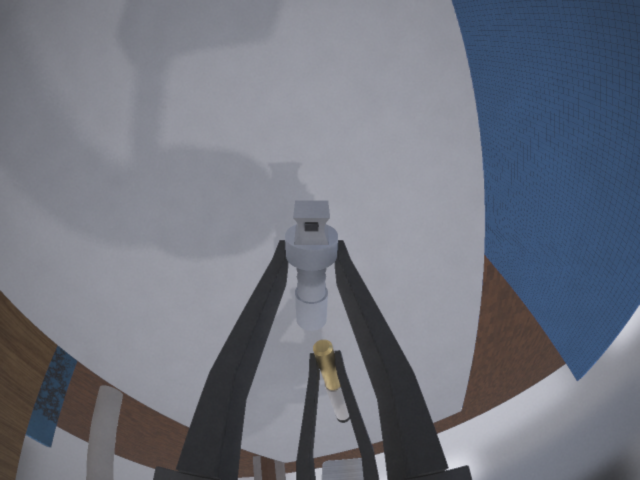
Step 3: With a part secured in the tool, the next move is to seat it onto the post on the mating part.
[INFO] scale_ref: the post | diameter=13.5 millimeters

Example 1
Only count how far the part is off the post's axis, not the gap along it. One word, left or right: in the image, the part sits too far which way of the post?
left
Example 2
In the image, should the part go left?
No
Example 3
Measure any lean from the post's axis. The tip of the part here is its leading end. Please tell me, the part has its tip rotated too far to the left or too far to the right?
Too far to the left.
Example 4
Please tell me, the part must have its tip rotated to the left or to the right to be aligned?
To the right.
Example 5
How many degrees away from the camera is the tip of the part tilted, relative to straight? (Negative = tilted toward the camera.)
-2°
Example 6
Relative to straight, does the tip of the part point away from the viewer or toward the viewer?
toward
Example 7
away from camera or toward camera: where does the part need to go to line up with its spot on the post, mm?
toward camera, 6 mm
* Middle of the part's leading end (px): (311, 319)
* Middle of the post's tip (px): (322, 346)
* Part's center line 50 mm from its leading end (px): (311, 252)
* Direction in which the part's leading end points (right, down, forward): [-0.02, 0.82, 0.57]
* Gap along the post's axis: 24 mm
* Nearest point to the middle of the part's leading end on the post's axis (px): (316, 325)
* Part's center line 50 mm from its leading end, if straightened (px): (293, 258)
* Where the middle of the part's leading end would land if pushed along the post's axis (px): (317, 340)
